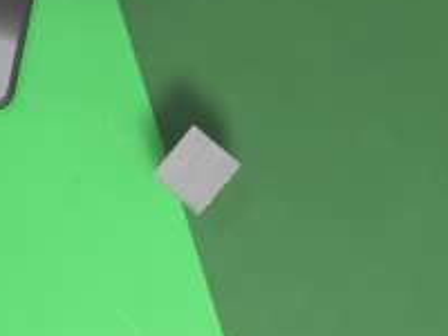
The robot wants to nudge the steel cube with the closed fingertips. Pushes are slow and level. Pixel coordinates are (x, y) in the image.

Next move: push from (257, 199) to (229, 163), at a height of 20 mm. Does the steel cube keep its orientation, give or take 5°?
No.

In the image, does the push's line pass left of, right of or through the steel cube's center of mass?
Right of it

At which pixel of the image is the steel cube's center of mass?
(196, 172)
